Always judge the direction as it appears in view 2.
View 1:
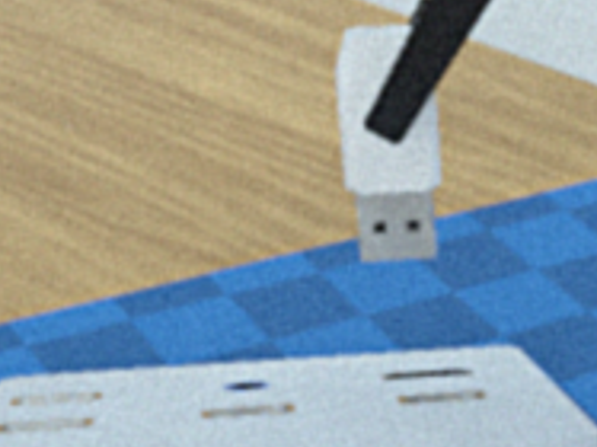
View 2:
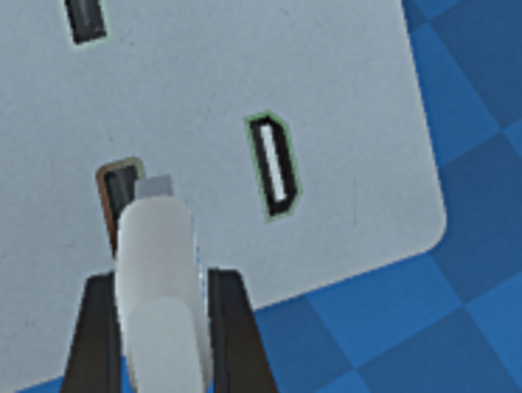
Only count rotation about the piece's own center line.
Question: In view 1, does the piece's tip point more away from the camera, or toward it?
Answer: Away
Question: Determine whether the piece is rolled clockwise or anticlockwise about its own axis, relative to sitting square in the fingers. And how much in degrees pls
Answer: 7 deg anticlockwise
